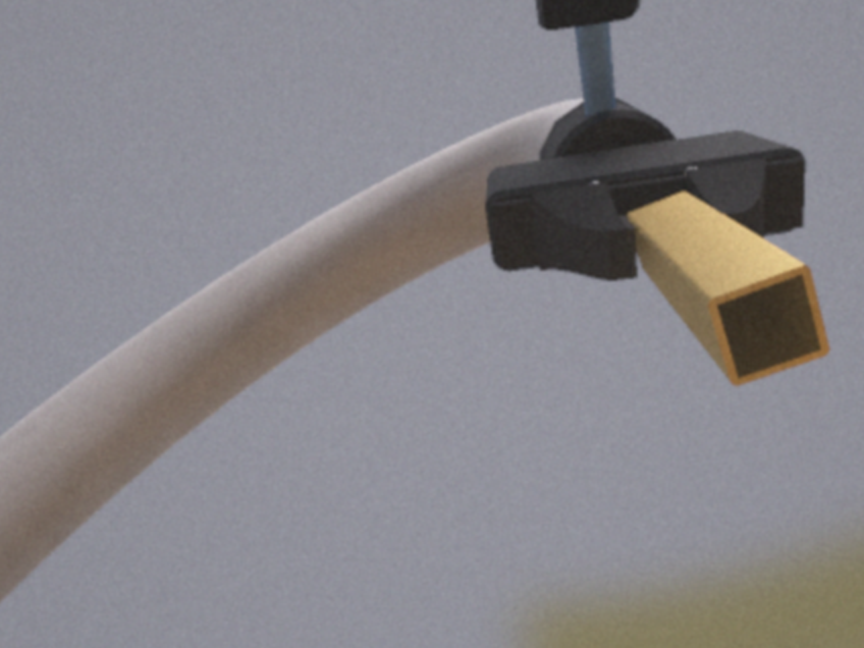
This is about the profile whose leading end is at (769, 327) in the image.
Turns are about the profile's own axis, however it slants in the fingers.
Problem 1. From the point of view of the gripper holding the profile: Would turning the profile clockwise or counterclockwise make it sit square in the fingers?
counterclockwise

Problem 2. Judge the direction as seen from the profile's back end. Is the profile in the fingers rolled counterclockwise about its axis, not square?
no

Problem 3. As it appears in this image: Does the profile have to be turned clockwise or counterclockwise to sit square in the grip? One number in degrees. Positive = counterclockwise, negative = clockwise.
-14

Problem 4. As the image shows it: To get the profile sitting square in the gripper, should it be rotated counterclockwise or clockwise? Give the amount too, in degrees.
clockwise, 14 degrees
